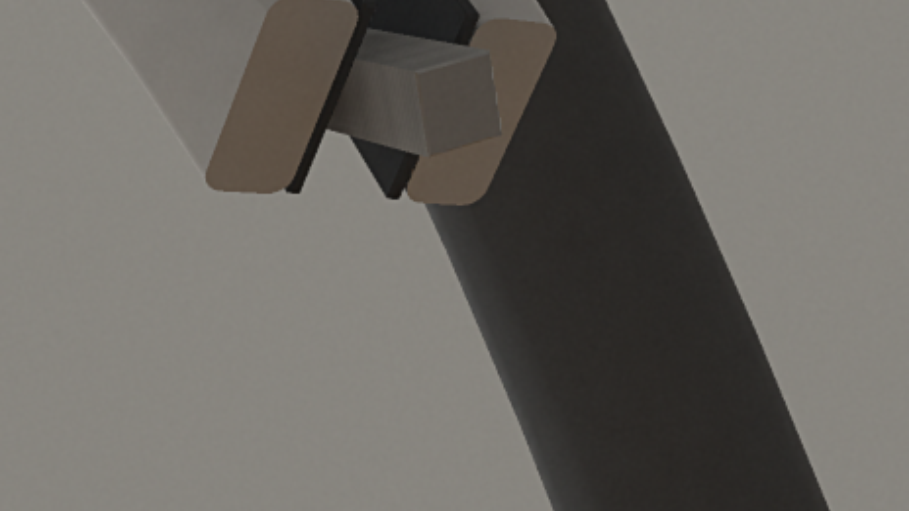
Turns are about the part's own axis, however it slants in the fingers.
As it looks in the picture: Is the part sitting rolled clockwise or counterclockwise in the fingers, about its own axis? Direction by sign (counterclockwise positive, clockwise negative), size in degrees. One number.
19
